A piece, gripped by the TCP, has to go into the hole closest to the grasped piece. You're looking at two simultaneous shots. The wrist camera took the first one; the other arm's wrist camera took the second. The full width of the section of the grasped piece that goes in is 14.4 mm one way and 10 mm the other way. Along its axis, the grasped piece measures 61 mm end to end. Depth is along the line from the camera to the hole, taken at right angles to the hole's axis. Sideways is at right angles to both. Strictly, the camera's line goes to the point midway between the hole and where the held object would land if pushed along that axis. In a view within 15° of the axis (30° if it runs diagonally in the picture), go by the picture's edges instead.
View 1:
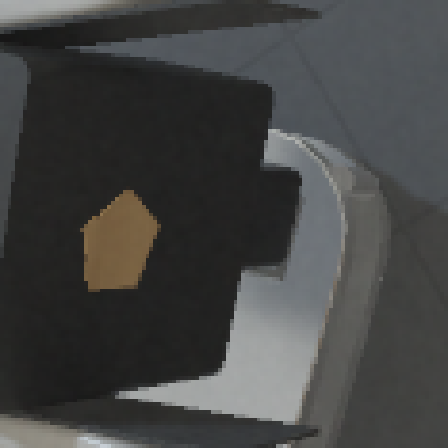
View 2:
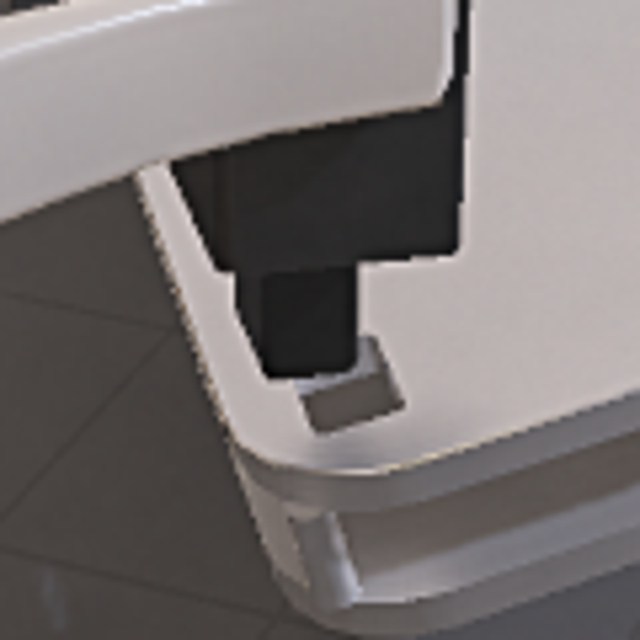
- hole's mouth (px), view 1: (264, 232)
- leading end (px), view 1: (270, 211)
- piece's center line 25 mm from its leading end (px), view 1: (155, 214)
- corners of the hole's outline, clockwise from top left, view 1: (246, 178), (306, 194), (282, 286), (223, 268)
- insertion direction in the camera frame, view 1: [0.50, 0.05, 0.87]
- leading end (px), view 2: (296, 347)
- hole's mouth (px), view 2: (345, 383)
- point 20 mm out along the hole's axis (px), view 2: (305, 242)
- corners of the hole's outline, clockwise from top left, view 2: (283, 359), (373, 331), (408, 408), (315, 438)
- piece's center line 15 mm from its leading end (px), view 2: (297, 221)
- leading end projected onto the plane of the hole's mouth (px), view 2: (317, 417)
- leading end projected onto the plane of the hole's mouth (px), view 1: (294, 213)

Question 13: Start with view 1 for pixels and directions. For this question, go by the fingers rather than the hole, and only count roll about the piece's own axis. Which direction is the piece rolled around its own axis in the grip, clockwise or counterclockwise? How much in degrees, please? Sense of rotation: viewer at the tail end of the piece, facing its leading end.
clockwise, 13 degrees

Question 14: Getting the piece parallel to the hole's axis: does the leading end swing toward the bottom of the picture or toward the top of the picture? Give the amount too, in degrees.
down, 3 degrees

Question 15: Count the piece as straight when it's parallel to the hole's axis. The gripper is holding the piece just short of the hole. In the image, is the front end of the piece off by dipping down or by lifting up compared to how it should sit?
up

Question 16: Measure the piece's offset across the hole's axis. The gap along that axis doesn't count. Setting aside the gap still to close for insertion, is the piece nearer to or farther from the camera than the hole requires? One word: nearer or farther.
nearer

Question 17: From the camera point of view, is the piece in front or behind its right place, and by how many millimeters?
In front, 5 mm

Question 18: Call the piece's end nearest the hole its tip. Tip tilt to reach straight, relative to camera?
15° away from the camera.

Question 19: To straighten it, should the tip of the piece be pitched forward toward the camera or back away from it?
The tip should be pitched back away from the camera.

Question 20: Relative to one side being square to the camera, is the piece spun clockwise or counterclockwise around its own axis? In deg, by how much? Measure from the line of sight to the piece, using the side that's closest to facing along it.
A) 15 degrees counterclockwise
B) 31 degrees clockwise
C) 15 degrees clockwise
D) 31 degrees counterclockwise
C

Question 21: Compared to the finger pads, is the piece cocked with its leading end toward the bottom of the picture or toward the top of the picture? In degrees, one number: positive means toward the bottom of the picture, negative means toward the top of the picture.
0
